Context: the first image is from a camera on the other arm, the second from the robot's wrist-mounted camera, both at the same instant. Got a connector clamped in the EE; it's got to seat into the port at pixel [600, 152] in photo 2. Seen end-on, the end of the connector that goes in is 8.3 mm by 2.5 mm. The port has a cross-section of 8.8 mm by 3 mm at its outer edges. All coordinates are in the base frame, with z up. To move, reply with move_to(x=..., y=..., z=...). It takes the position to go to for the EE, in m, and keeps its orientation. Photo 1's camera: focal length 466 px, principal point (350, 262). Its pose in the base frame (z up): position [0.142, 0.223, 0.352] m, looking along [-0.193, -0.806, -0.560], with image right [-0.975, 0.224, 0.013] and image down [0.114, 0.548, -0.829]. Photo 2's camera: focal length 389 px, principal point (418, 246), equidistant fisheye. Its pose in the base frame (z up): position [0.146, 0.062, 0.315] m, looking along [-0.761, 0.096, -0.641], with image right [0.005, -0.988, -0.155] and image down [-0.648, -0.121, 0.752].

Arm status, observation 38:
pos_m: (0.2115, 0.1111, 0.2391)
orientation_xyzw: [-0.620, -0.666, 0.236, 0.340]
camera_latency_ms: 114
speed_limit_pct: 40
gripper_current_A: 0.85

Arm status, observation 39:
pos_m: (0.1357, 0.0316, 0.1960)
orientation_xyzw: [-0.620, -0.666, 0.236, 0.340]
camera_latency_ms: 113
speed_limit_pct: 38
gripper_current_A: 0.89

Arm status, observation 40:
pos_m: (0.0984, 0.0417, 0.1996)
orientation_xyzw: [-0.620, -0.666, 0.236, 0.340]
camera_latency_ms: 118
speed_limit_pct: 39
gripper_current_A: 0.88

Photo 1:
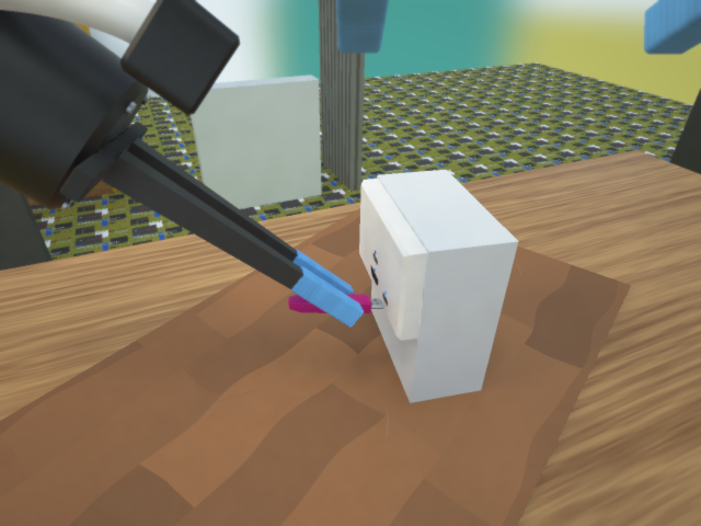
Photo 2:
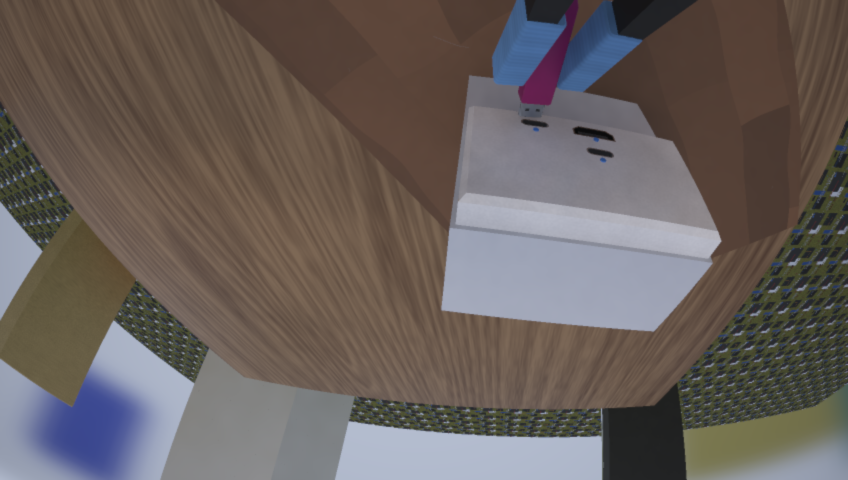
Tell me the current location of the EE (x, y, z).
(0.0984, 0.0417, 0.1996)
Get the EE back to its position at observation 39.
move_to(x=0.1357, y=0.0316, z=0.1960)
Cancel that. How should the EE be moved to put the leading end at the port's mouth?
move_to(x=0.0961, y=0.0183, z=0.2123)
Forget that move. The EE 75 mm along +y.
move_to(x=0.0984, y=0.1167, z=0.1996)
